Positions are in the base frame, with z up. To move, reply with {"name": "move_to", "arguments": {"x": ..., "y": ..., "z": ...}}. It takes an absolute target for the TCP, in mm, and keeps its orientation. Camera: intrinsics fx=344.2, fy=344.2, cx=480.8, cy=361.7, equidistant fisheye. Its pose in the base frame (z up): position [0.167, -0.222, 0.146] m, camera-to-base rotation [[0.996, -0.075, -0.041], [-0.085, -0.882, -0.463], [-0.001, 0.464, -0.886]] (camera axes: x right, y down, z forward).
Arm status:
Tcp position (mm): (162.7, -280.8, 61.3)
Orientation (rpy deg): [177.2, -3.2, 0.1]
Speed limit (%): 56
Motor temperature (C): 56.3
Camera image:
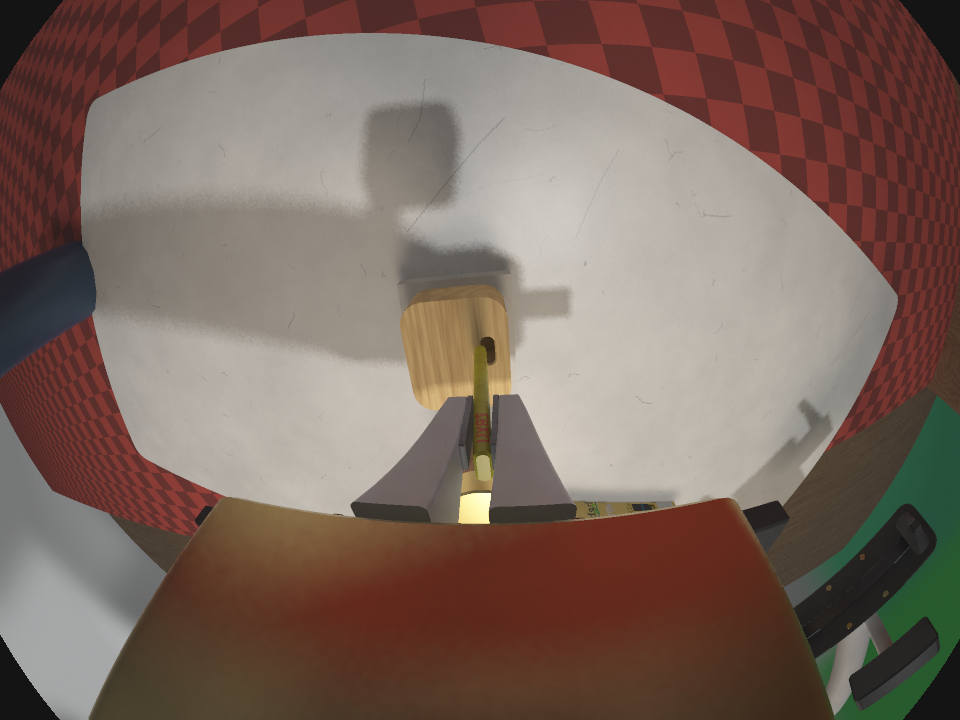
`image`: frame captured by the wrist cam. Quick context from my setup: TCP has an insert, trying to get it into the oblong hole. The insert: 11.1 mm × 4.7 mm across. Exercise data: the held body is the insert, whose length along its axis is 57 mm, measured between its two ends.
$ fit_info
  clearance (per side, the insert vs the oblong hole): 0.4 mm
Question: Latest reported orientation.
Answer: [177.2, -3.2, 0.1]
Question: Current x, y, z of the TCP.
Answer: (162.7, -280.8, 61.3)
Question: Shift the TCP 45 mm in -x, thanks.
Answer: {"name": "move_to", "arguments": {"x": 117.7, "y": -280.8, "z": 61.3}}
